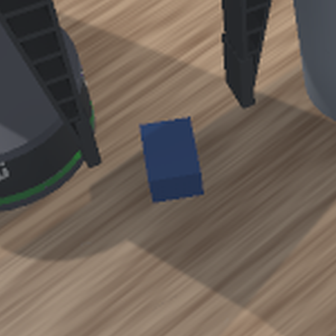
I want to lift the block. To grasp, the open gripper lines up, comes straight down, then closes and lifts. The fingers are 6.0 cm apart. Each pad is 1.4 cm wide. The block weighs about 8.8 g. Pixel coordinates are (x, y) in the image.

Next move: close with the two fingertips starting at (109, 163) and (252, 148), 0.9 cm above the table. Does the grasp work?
Yes
